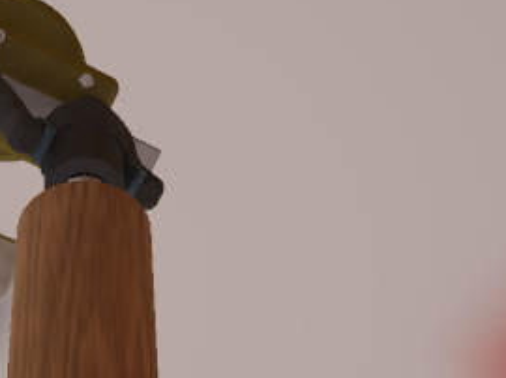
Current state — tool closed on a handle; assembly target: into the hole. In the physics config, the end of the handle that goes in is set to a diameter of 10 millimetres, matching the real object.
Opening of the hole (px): (84, 193)
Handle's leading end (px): (84, 194)
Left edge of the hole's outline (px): (60, 194)
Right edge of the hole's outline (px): (109, 192)
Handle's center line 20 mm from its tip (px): (83, 261)
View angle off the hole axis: 33°
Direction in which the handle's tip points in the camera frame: [0.02, -0.69, 0.72]
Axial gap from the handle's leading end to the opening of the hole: 10.2 mm
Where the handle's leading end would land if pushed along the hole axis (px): (83, 167)
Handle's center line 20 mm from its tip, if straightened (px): (87, 254)
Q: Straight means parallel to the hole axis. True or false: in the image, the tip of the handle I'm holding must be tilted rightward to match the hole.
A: False
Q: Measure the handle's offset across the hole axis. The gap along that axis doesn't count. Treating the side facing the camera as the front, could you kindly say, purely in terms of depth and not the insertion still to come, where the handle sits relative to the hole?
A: In front of it
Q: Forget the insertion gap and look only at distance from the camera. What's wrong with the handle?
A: Too close to the camera.
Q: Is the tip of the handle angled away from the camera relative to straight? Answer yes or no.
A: no
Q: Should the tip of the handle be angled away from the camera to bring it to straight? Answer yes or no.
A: yes
